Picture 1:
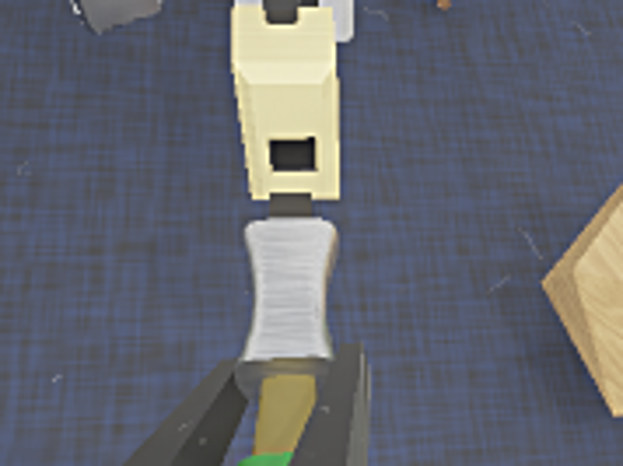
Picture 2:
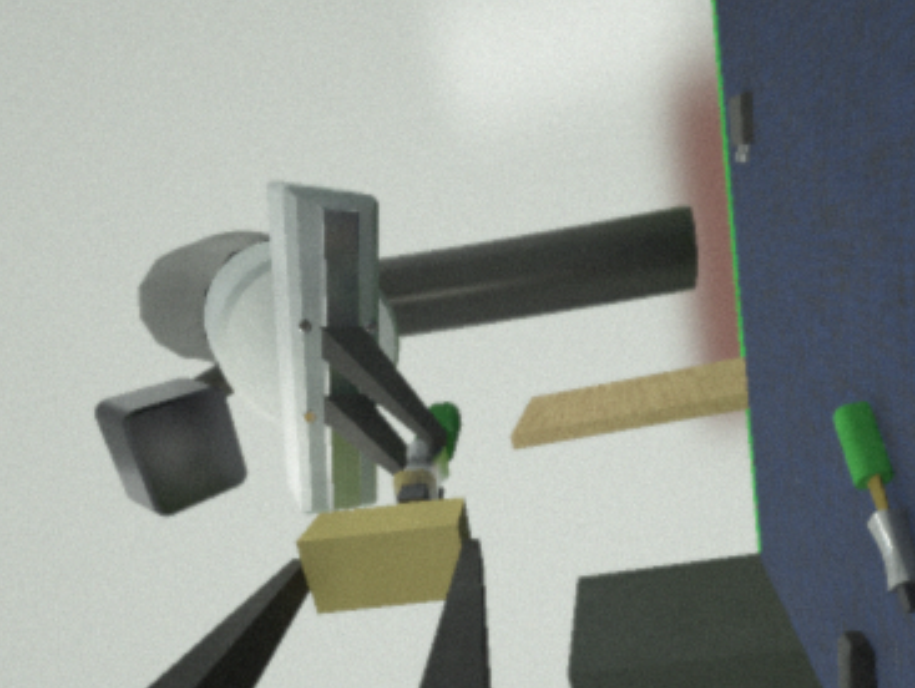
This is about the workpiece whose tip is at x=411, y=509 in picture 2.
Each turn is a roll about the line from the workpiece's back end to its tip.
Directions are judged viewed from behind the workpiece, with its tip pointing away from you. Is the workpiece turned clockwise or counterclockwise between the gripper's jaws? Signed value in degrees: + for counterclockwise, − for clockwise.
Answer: -12
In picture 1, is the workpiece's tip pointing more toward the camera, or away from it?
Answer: Away
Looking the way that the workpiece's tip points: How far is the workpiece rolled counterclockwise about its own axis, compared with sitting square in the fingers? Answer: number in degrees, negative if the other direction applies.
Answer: -12
